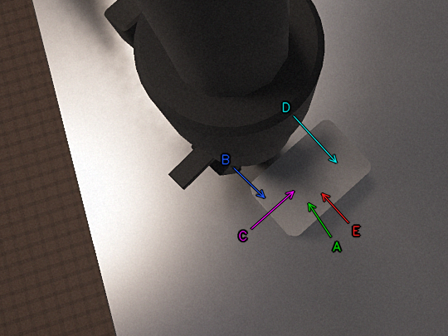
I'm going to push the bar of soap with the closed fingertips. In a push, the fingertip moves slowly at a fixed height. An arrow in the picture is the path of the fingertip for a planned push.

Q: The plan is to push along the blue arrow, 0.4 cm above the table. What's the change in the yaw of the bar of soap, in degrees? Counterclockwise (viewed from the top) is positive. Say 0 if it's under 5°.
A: 23
